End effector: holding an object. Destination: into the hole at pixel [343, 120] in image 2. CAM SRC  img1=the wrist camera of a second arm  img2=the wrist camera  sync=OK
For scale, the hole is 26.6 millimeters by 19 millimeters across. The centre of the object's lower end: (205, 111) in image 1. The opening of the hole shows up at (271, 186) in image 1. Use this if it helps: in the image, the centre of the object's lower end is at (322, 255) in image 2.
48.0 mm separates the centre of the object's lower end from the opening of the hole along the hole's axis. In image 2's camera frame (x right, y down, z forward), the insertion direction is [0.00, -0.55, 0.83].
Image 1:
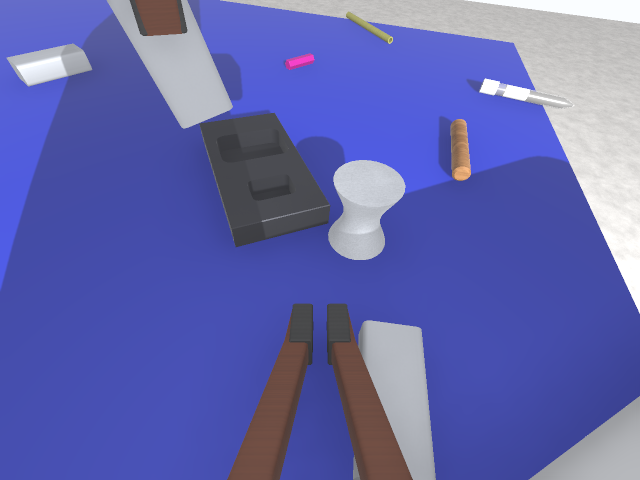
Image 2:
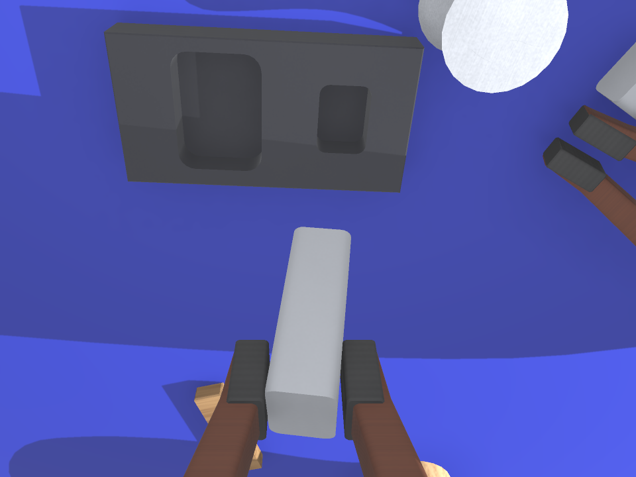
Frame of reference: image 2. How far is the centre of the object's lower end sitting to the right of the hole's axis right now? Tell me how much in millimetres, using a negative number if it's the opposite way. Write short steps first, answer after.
Tip at (322, 255), hole at (343, 120)
Gap along the axis ≈ 48.0 mm
Pushed straight in, it lands at (318, 185)
Its miss has a component of 30.3 px to the left
Scale that way ≈ 2.57 px/mm
Offset = 30.3 / 2.57 = 11.8 mm
=> -11.8
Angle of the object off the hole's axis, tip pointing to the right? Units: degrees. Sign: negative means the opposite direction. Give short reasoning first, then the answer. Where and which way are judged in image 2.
Tip at (322, 255)
50 mm back along its center line: (303, 399)
If it were straight, that would be at (327, 373)
The difference has a component of 28.1 px to the left
At about 3.9 px/mm, that's 28.1 / 3.9 = 7.2 mm
Its back end leans asin(7.2 / 50) = 8° that way, so its tip points to the right
=> +8
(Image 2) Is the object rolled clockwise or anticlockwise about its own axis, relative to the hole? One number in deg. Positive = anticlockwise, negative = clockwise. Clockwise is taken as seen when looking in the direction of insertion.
+3
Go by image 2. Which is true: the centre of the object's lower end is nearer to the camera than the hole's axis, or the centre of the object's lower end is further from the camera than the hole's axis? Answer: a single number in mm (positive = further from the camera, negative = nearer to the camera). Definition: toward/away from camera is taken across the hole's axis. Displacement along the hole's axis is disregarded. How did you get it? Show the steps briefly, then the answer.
Image 2: tip at (322, 255), hole at (343, 120)
Image 1: tip at (205, 111), hole at (271, 186)
Let g be the gap along the axis, d the offset away from image 2's camera, and s the offset to the right in image 2
s ≈ -11.8 mm
In image 2 it looks 41.2 mm out along the axis: 0.37 g + 0.93 d + 0.07 s = 41.2
In image 1 it looks 36.9 mm out along the axis: 0.76 g - 0.25 d - 0.6 s = 36.9
Solving: g = 47.8 mm, d = 26.2 mm
=> +26.2
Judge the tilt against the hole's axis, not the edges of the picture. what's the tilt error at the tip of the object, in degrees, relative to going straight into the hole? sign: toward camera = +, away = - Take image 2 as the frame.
+13°
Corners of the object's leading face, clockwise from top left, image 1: (177, 115), (225, 95), (234, 108), (182, 130)
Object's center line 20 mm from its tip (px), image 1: (183, 68)
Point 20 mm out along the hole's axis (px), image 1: (269, 159)
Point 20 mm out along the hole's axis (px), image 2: (346, 142)
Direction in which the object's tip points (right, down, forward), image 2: [0.12, -0.73, 0.67]
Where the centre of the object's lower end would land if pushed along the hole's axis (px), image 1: (222, 188)
